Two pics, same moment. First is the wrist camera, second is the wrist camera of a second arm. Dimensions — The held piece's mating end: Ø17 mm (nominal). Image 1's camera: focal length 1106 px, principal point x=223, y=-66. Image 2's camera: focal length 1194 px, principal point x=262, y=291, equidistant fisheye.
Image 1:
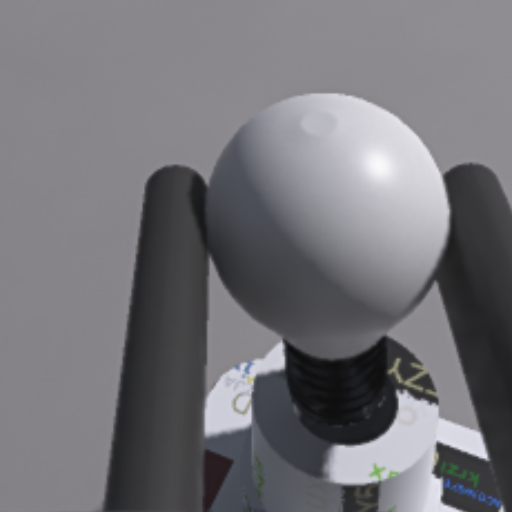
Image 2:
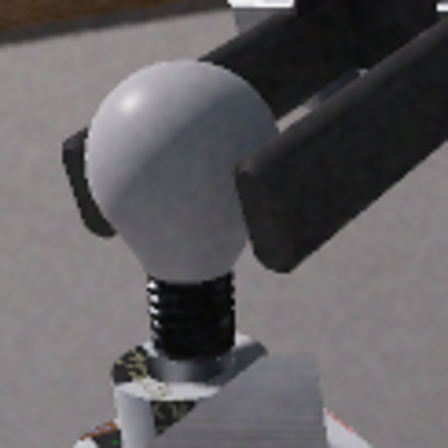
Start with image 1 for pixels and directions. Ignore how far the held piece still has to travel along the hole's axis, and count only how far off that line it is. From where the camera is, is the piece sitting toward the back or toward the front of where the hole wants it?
front

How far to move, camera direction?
1 mm away from the camera.

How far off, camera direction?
1 mm too close to the camera.

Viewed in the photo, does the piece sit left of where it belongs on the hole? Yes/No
Yes

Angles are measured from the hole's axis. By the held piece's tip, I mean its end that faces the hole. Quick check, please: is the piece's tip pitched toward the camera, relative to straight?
No

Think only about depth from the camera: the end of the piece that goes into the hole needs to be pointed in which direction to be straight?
Toward the camera

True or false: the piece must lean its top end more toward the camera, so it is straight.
False

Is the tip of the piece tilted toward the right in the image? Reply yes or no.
yes
